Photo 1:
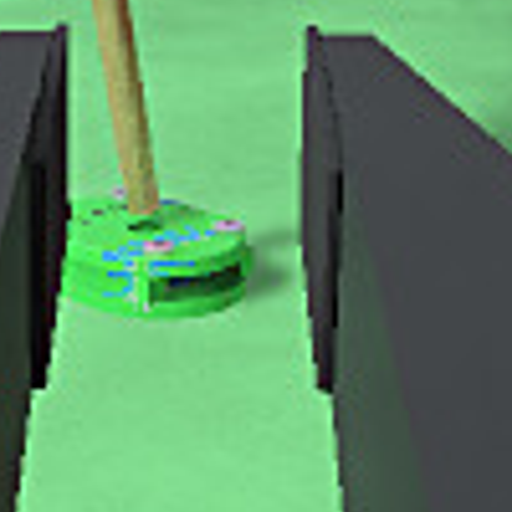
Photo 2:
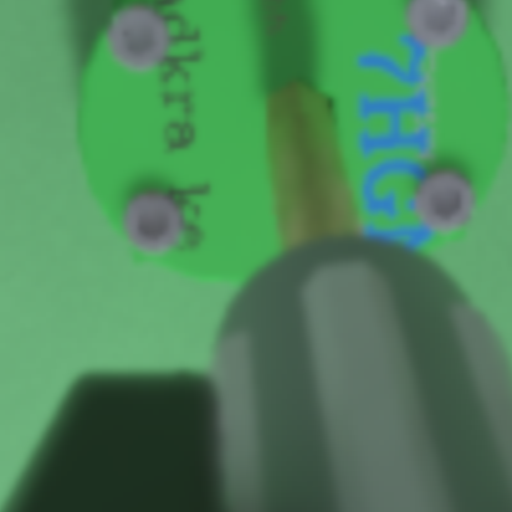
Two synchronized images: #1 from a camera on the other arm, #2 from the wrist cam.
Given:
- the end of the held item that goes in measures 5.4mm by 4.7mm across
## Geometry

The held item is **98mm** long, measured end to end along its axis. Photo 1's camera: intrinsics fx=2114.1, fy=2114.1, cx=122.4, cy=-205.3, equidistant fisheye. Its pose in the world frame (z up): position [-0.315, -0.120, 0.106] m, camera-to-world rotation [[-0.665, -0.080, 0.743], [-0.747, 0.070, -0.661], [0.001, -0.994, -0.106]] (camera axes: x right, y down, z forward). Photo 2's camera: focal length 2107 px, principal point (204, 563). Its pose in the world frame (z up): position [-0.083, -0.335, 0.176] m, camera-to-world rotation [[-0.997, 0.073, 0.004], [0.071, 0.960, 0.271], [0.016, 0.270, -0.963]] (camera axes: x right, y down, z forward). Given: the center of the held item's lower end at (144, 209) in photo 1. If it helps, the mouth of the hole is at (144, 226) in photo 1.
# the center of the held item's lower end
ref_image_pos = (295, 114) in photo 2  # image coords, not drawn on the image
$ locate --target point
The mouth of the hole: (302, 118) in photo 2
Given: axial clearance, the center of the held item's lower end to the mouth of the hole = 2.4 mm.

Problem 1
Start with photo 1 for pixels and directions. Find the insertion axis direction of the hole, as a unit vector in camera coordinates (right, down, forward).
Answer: [0.00, 0.99, 0.11]
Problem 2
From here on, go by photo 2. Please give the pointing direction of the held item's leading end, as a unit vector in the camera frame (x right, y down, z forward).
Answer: [-0.02, -0.45, 0.89]
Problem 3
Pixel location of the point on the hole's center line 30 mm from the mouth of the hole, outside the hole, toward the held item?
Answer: (331, 149)
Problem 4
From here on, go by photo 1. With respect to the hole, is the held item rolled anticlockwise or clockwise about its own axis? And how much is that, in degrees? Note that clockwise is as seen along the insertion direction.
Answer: 4 deg clockwise
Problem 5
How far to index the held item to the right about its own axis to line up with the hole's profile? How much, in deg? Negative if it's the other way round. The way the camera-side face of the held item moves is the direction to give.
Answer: 4
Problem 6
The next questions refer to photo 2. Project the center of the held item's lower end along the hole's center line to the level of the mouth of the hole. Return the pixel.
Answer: (293, 112)
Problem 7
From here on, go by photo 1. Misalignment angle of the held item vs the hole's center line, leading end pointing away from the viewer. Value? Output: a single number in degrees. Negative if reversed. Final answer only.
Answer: 7
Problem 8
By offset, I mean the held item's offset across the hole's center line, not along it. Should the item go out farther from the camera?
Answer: No
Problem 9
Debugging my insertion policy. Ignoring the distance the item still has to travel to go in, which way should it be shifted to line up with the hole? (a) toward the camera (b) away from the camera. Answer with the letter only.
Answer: a
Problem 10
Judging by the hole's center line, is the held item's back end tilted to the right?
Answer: no
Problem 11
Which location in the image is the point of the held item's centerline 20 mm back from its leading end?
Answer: (124, 86)
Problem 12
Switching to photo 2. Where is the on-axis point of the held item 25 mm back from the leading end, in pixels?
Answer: (316, 212)
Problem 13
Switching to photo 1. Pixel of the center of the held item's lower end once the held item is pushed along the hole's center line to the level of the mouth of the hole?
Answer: (144, 224)
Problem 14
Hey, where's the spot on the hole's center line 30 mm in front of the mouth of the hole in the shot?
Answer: (145, 31)
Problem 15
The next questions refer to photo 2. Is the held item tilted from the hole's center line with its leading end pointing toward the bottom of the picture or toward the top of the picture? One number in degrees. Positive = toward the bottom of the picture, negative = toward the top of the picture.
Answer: -11
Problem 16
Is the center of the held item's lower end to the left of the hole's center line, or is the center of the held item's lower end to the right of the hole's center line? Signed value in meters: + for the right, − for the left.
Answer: -0.0007
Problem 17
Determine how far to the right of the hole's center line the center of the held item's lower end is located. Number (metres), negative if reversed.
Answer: -0.0007
